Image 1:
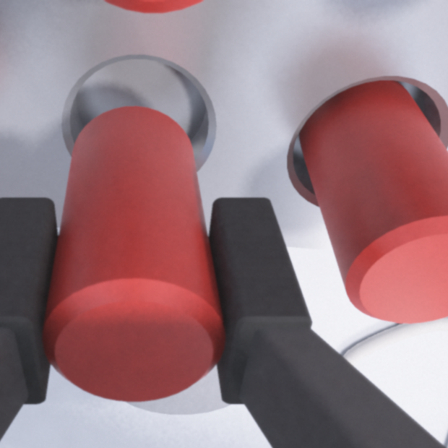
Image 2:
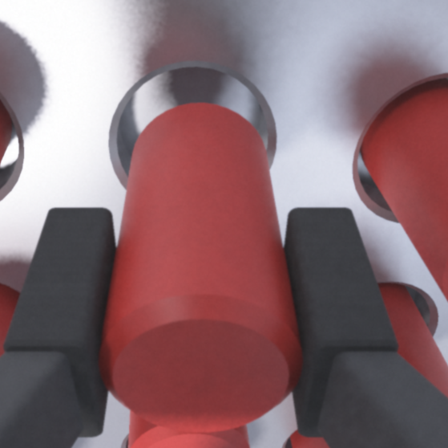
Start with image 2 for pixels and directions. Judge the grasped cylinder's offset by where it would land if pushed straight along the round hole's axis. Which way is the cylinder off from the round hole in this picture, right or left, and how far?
Right, 0.9 mm
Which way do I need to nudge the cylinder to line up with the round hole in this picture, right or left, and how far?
Left, 0.9 mm
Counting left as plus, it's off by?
-0.9 mm
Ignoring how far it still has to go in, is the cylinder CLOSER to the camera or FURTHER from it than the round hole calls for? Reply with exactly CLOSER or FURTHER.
CLOSER
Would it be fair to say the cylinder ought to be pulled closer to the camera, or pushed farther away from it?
pushed
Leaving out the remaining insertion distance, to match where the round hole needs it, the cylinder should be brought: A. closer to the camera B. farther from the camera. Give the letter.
B
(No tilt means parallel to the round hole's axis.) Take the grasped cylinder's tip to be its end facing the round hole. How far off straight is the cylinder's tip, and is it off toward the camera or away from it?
3°, toward the camera
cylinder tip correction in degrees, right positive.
-4
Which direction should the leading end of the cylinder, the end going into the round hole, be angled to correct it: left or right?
left
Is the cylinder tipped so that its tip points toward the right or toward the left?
Its tip points toward the right.
